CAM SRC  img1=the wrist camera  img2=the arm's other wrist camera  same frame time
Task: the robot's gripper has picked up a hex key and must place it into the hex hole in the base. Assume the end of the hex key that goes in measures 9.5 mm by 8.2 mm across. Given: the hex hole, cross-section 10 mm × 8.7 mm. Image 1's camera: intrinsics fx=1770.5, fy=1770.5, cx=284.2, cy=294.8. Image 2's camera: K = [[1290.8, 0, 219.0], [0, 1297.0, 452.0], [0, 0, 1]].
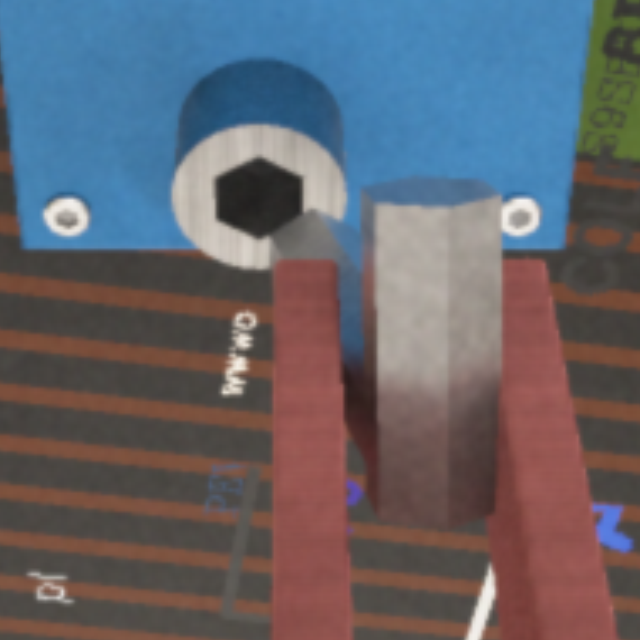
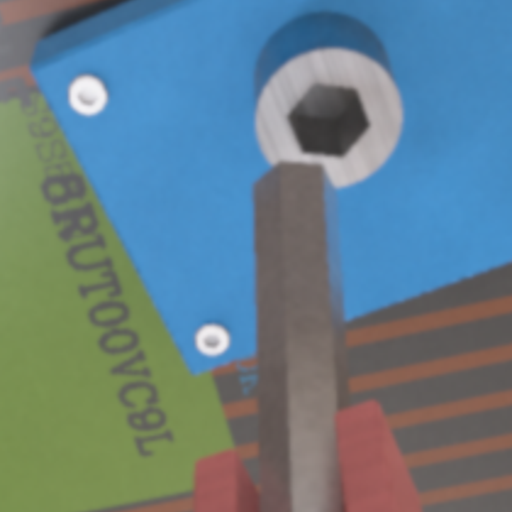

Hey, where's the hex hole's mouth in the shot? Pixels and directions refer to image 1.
(259, 198)

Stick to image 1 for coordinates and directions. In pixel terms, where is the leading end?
(313, 255)

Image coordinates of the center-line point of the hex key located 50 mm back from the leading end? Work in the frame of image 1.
(438, 447)

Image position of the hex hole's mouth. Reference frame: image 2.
(328, 121)

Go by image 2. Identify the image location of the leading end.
(294, 183)

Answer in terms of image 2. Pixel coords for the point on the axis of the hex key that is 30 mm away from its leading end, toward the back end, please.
(304, 416)

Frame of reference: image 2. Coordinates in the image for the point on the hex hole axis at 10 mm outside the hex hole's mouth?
(334, 158)

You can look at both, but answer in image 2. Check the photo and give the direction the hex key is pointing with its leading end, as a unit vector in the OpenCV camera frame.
[-0.01, -0.87, 0.49]

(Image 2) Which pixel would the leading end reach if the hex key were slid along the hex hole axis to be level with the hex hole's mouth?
(290, 143)

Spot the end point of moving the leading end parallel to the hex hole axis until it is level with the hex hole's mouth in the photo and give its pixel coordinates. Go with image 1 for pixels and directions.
(311, 192)

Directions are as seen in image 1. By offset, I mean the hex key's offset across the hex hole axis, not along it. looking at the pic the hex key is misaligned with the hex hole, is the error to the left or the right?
to the right

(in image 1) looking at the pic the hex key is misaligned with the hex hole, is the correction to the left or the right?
to the left

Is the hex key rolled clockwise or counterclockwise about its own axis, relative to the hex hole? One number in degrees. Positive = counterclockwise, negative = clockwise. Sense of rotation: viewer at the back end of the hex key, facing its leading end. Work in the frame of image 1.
0

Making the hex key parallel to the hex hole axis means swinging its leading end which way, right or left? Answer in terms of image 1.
right

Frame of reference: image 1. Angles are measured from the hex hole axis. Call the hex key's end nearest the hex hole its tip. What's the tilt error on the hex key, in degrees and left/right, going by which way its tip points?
9° left

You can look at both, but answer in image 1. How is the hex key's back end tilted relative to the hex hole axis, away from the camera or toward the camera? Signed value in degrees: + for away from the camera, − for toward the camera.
-22

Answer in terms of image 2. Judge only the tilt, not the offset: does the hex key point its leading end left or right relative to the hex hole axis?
right
